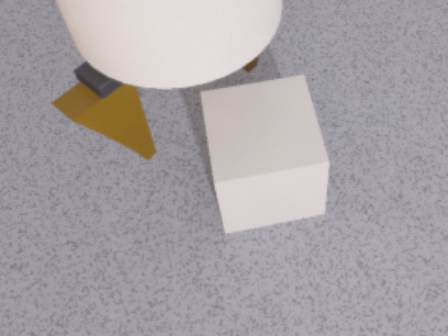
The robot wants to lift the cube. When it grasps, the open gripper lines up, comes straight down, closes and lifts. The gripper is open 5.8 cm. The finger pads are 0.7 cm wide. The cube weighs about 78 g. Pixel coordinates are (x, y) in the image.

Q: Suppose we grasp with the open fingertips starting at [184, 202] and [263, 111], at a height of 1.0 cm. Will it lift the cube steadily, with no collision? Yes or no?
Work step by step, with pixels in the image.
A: Way in: clear.
The fingers overlap it by 3.4 cm from their tips.
They meet a corner or a slope.
That's too steep for friction to hold.
Answer: No
